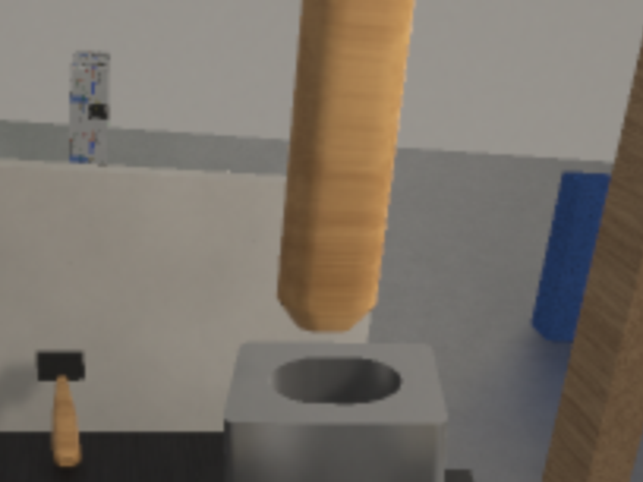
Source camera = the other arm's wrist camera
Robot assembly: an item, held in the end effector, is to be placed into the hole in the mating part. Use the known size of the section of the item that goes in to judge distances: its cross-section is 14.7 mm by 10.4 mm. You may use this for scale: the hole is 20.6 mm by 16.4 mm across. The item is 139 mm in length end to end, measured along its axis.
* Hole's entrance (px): [335, 379]
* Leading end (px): [323, 323]
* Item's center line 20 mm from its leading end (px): [337, 192]
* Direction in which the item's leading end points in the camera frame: [-0.10, 0.93, 0.36]
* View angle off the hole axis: 64°
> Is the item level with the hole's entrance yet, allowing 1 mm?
No
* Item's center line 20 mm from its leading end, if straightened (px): [323, 191]
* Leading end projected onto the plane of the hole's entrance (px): [323, 393]
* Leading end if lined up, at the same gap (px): [336, 311]
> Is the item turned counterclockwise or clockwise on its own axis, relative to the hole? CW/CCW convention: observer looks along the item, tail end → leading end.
Counterclockwise
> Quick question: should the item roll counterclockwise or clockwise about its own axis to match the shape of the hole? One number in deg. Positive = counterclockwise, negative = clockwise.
-14
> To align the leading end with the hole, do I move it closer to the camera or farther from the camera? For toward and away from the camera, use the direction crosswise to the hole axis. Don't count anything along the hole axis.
Farther
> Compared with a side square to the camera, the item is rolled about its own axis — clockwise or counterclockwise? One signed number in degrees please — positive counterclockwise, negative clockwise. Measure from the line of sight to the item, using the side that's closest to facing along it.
+16
